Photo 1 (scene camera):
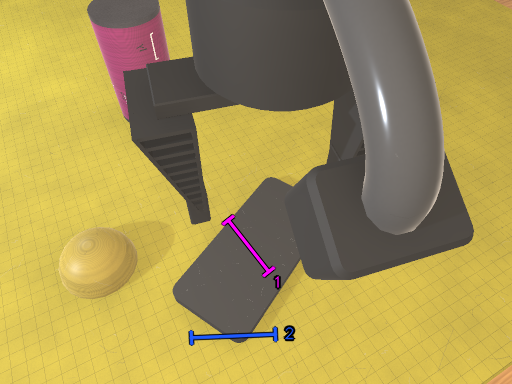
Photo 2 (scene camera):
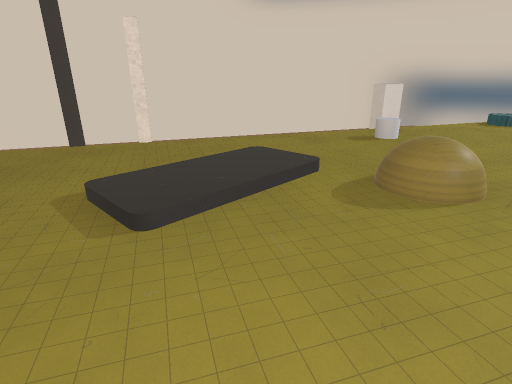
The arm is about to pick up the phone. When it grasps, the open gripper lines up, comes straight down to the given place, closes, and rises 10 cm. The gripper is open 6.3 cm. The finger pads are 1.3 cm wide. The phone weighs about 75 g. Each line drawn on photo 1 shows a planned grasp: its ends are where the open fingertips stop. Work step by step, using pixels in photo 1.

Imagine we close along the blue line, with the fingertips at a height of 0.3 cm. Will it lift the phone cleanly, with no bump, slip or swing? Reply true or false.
Open fingertips: (191, 337) and (275, 334)
Way in: clear.
The fingers overlap it by 0.6 cm from their tips.
They meet a corner or a slope.
That's too steep for friction to hold.
Answer: false
